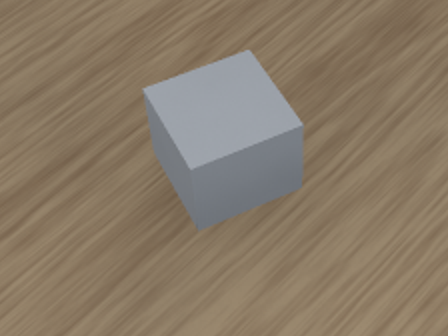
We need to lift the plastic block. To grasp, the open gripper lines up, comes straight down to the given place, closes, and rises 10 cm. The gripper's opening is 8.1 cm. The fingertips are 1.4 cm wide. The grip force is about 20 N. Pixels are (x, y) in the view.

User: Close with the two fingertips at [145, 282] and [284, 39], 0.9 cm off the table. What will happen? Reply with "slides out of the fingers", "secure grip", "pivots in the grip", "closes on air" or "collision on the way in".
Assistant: secure grip
